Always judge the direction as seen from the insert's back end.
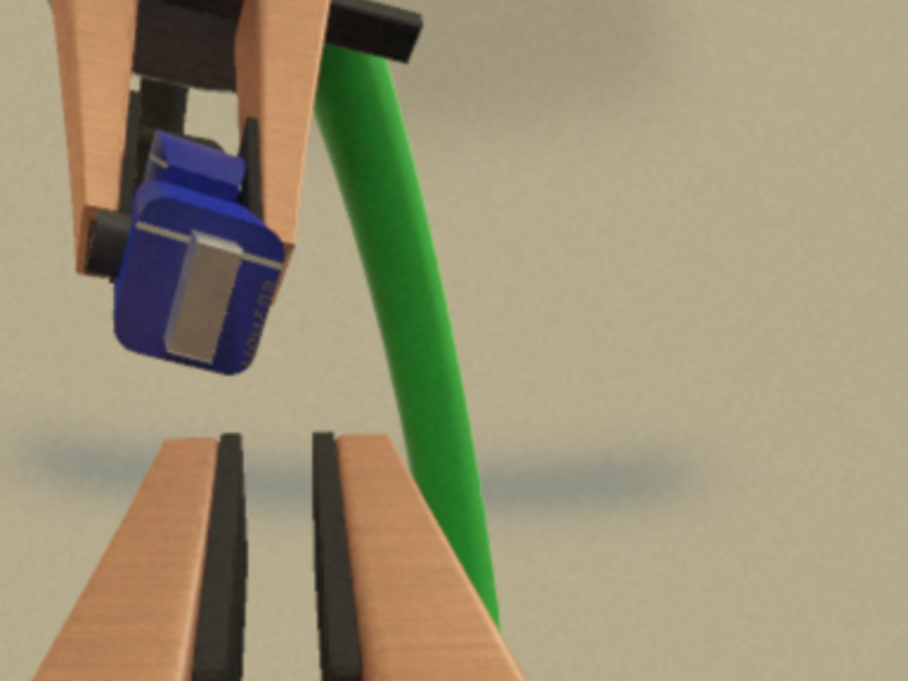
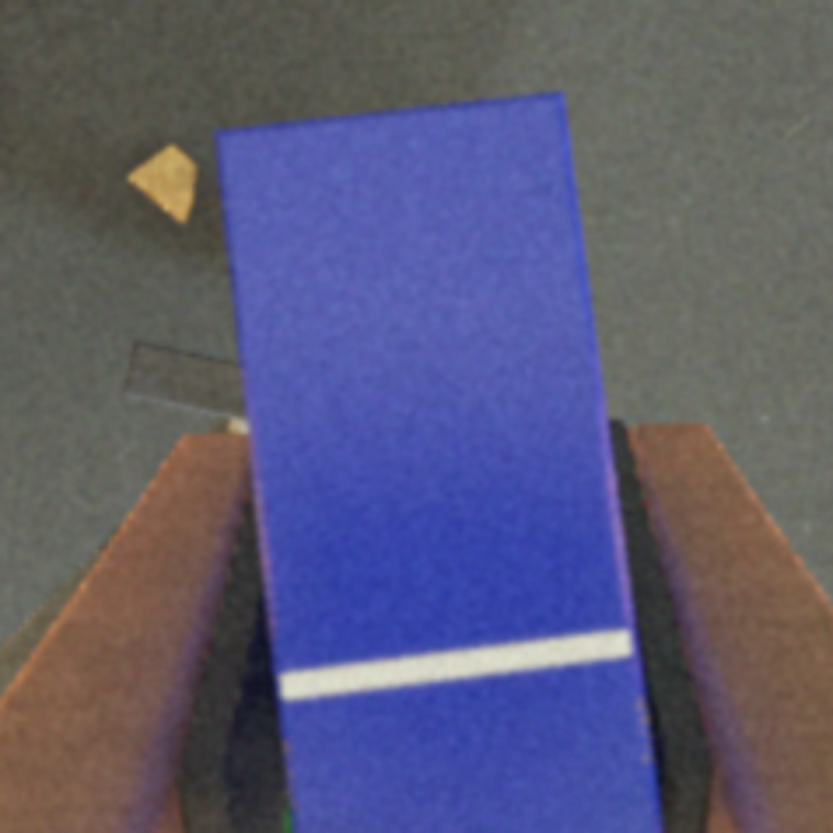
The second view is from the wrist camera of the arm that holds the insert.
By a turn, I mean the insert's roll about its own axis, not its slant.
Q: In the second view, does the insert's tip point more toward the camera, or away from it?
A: Away
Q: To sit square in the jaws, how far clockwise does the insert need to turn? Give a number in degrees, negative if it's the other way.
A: +6
